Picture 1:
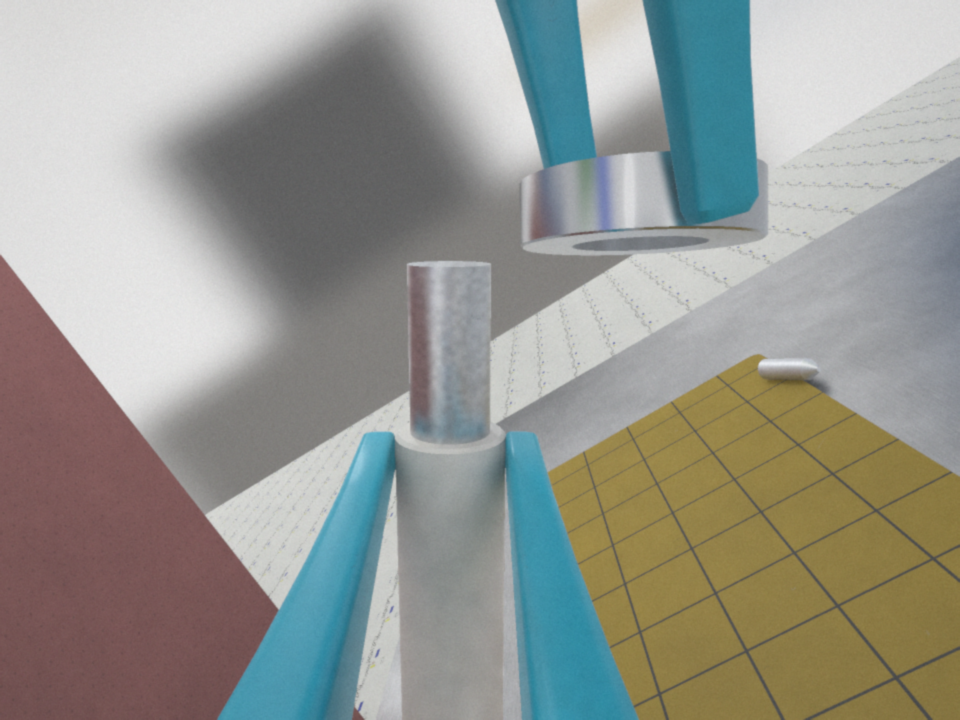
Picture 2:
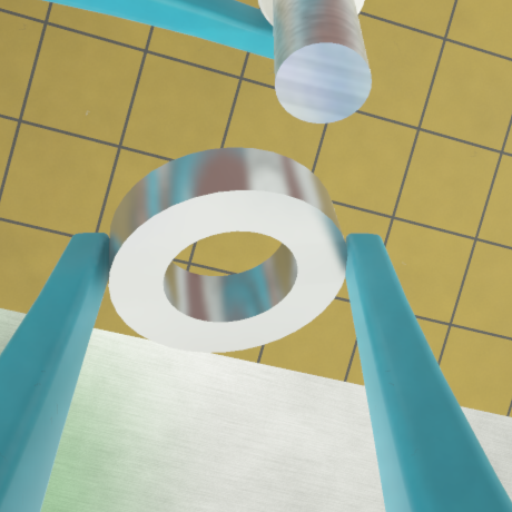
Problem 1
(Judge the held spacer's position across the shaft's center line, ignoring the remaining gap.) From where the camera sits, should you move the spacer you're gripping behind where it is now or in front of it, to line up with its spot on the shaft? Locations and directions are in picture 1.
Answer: Behind
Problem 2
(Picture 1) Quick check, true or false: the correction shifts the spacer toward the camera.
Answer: False
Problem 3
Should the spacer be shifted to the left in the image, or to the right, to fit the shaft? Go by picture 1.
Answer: It should be shifted to the left.
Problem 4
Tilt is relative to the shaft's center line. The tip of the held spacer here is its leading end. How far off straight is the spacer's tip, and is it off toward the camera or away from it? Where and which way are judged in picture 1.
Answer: 8°, toward the camera
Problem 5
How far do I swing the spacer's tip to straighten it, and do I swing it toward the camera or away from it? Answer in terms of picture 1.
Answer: 8°, away from the camera
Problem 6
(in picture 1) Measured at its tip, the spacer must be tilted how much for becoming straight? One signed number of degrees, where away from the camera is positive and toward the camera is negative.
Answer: +8°
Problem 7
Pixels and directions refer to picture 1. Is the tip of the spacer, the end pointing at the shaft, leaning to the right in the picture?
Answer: Yes
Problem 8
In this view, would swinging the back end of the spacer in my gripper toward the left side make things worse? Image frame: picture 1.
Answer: Yes
